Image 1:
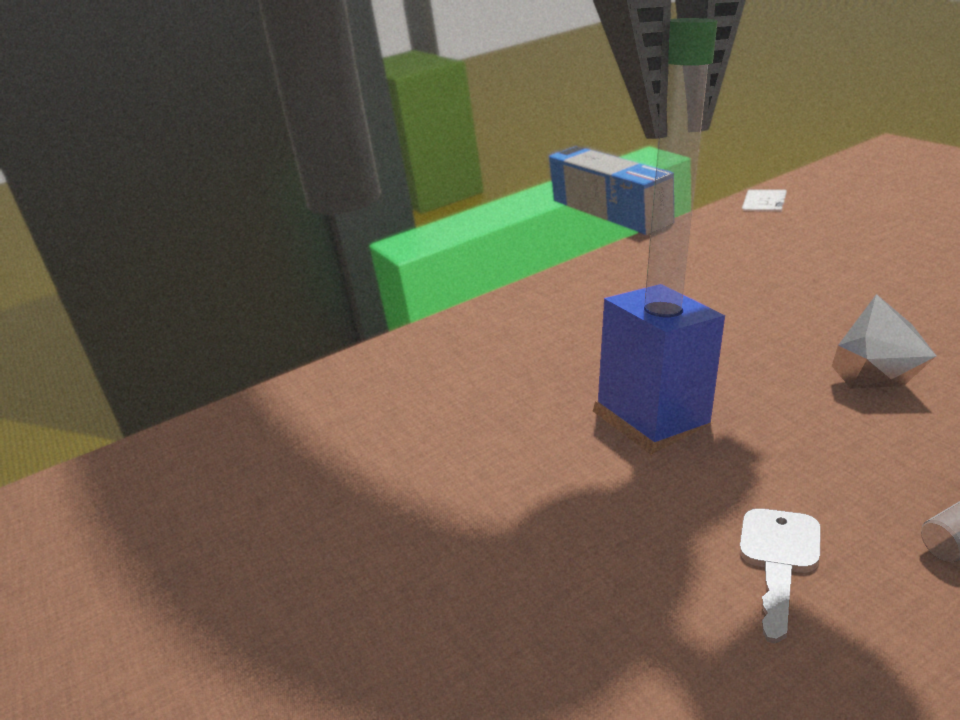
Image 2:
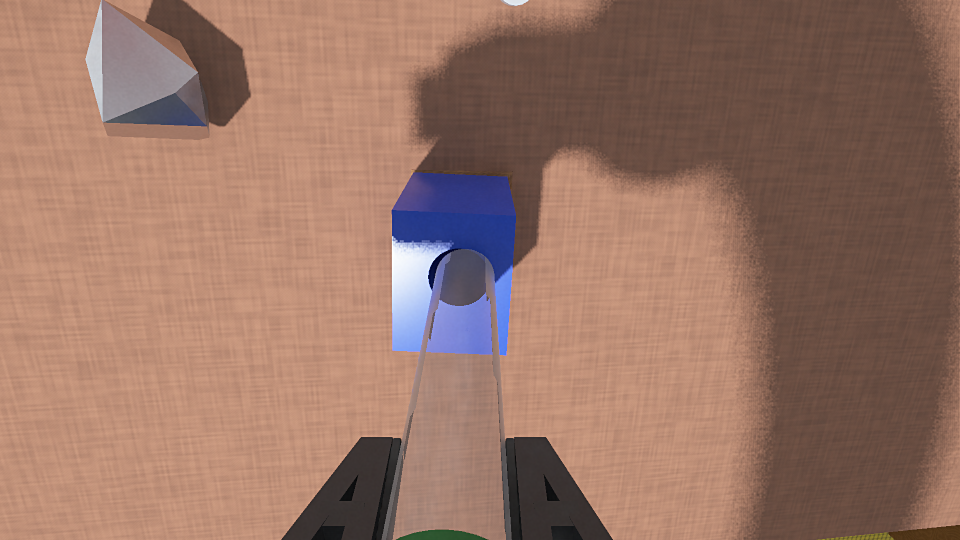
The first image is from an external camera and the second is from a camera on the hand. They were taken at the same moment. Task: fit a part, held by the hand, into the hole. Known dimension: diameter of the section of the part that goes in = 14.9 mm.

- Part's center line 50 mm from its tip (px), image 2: (458, 375)
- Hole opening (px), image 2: (458, 277)
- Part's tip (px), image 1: (662, 308)
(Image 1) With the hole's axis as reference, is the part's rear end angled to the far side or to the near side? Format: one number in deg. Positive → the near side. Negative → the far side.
0
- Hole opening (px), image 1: (663, 309)
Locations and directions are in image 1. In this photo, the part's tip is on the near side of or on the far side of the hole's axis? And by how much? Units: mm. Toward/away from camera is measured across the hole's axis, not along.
Near side, 2 mm
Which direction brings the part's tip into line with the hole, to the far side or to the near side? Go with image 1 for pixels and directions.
Far side
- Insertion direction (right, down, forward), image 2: [0.00, -0.34, 0.94]
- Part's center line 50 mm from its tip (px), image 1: (674, 187)
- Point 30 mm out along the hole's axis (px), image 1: (670, 239)
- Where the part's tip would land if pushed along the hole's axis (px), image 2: (465, 273)
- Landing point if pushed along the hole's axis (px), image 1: (662, 311)
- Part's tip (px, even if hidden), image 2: (465, 275)
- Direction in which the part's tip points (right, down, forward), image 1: [0.01, 0.89, 0.46]
